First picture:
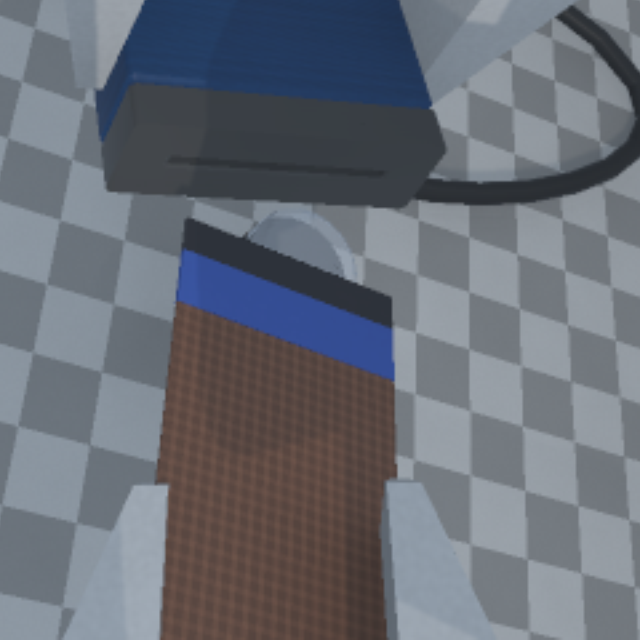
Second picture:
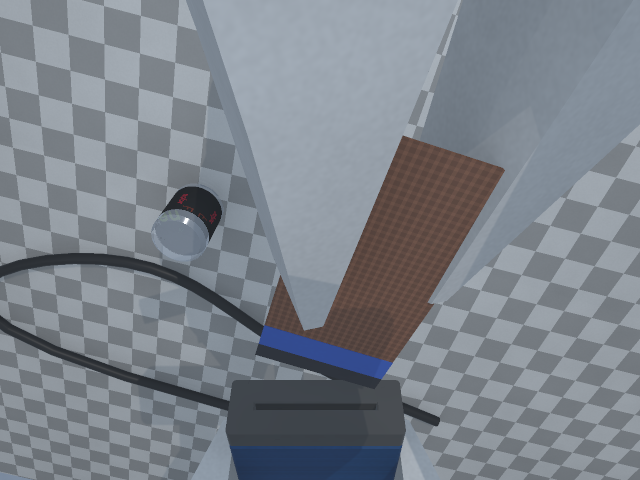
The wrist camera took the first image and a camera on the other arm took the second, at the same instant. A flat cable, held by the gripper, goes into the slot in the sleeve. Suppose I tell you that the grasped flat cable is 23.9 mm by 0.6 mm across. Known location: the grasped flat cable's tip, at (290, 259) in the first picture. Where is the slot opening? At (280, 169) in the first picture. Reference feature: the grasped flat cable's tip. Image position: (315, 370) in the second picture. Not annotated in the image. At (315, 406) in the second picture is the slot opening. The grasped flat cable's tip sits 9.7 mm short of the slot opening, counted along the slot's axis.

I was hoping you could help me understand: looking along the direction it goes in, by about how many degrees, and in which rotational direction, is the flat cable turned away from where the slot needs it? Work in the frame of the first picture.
9.3° clockwise
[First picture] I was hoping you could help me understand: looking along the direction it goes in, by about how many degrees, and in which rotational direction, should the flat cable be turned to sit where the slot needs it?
9.3° counterclockwise
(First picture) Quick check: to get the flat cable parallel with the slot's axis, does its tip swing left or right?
Left
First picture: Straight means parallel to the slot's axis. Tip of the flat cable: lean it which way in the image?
Left
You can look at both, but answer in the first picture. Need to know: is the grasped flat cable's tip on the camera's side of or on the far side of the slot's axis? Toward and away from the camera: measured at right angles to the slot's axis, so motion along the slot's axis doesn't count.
Far side
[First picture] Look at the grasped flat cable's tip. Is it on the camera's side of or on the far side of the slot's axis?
Far side
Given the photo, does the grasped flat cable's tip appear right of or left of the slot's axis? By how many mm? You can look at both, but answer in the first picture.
0.9 mm left
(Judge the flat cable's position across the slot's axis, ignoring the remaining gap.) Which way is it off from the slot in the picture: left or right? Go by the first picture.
Left
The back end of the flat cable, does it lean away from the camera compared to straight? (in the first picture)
No
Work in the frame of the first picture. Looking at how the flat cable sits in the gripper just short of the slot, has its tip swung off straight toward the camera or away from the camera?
Its tip has swung 9.8° away from the camera.
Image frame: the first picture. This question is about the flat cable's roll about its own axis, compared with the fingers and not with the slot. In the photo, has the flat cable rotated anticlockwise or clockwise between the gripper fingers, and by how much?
It has rotated 30.5° clockwise between the fingers.
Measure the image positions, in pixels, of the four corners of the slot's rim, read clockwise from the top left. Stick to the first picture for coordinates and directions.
(170, 157), (386, 172), (381, 179), (166, 165)
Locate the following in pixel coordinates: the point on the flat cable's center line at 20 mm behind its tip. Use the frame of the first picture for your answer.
(284, 437)
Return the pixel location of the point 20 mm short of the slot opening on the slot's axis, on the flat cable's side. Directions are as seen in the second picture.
(315, 347)
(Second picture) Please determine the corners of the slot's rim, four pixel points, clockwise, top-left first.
(255, 402), (376, 402), (377, 409), (254, 409)
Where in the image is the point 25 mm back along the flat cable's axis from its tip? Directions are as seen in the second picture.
(354, 292)
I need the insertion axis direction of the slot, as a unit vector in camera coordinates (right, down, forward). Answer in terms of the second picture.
[0.00, 0.73, 0.68]
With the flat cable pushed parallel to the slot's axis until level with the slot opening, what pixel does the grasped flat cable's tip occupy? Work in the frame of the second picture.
(315, 397)
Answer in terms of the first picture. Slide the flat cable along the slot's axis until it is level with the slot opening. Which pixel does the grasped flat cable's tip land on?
(273, 180)
